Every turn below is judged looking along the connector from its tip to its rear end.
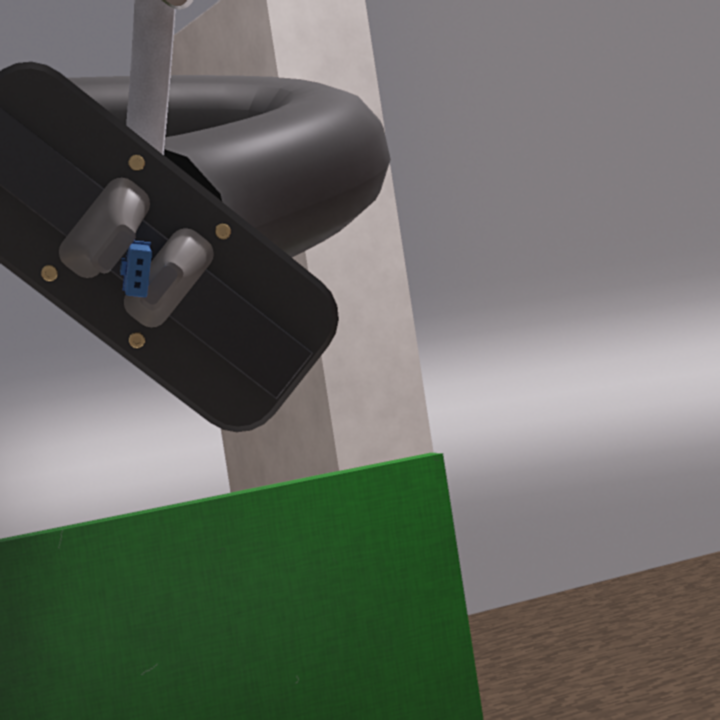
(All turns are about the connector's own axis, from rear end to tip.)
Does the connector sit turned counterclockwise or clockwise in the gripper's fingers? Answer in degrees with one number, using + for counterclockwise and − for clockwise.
32
